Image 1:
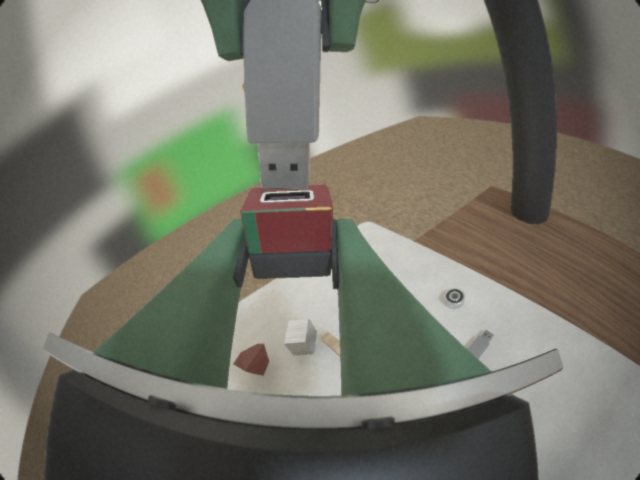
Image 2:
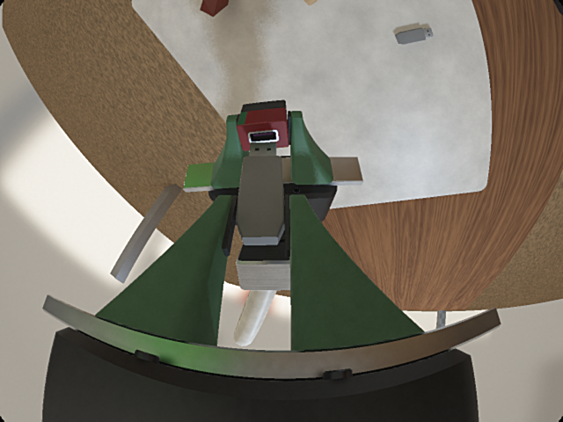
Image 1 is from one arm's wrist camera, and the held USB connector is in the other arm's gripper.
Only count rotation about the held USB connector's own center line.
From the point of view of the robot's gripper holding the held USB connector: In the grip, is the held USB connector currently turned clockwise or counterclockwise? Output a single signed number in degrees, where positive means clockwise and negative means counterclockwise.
1.7
